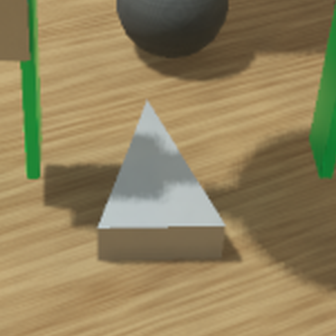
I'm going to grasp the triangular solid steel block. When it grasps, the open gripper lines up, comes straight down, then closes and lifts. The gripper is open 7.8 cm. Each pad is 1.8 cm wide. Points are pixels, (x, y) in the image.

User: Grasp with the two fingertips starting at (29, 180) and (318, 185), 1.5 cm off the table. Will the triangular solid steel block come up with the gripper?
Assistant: No
